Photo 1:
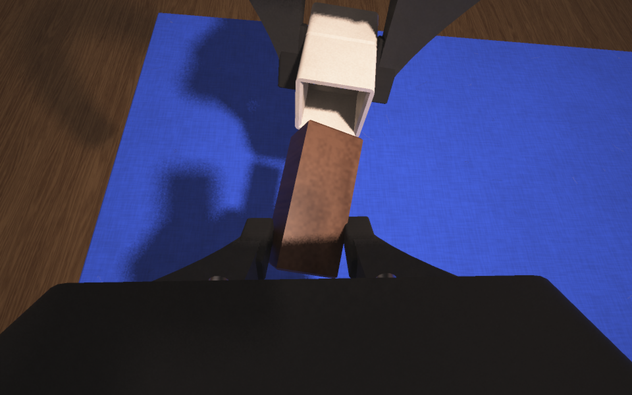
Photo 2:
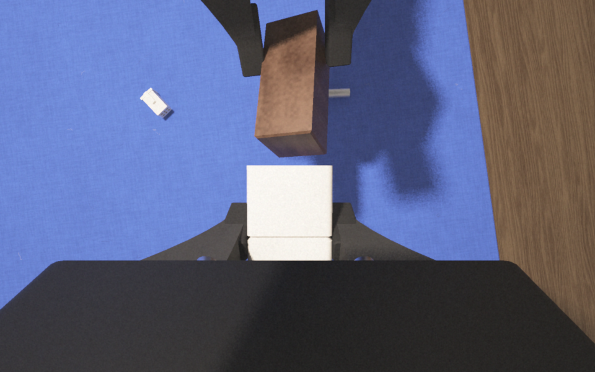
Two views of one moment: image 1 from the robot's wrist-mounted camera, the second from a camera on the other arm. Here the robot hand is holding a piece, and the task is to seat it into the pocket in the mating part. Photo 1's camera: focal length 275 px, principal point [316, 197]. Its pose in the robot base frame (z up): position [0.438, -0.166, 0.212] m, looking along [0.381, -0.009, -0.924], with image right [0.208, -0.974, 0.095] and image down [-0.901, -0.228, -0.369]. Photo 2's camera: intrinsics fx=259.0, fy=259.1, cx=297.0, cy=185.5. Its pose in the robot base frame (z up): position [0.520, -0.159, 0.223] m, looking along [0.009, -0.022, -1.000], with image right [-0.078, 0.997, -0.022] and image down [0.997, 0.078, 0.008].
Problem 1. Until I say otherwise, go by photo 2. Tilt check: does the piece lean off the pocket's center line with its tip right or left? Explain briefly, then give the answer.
Tip at [292, 147]
50 mm back along its center line: [299, 45]
If it were straight, that would be at [292, 22]
The difference has a component of 7.5 px right
At about 2.32 px/mm, that's 7.5 / 2.32 = 3.2 mm
Its back end leans asin(3.2 / 50) = 4° that way, so its tip points left
So: Left
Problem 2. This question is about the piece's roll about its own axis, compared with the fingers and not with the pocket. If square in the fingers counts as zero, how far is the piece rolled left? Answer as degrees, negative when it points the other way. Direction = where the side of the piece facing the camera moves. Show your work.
Across its tip, its midline runs from [268, 149] to [318, 144]
Square in the fingers, that would run from [266, 145] to [318, 148]
So it's rolled about 22° left
So: +22
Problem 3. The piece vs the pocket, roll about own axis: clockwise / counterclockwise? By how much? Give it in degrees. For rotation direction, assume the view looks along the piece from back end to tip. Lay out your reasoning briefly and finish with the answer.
Across its tip, its midline runs from [268, 149] to [318, 144]
Matched to the pocket, that would run from [266, 145] to [318, 148]
So it's rolled about 20° clockwise
So: 20° clockwise
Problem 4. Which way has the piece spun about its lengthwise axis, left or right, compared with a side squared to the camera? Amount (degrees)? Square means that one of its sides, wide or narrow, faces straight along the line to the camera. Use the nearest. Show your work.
Across its tip, its midline runs from [268, 149] to [318, 144]
Square to the camera, that would run from [266, 145] to [318, 148]
So it's rolled about 22° left
So: 22° left
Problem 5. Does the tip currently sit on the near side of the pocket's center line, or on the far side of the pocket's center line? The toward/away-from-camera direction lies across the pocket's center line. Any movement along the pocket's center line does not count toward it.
Far side
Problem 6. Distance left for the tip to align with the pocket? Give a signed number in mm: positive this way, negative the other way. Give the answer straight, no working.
+0.8
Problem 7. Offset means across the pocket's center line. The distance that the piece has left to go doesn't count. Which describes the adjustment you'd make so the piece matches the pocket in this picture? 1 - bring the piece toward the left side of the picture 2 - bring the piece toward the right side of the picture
1
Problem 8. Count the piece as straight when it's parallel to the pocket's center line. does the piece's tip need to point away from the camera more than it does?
yes
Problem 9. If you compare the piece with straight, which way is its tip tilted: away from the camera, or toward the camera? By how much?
Toward the camera, 16 degrees
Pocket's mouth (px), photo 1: [330, 111]
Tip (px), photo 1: [325, 136]
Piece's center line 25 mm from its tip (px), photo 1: [313, 194]
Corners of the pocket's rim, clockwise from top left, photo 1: [302, 84], [366, 94], [353, 134], [300, 126]
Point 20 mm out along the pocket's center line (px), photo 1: [325, 152]
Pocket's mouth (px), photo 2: [290, 166]
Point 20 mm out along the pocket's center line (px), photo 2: [290, 114]
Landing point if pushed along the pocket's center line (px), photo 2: [292, 167]
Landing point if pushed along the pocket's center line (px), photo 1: [327, 121]
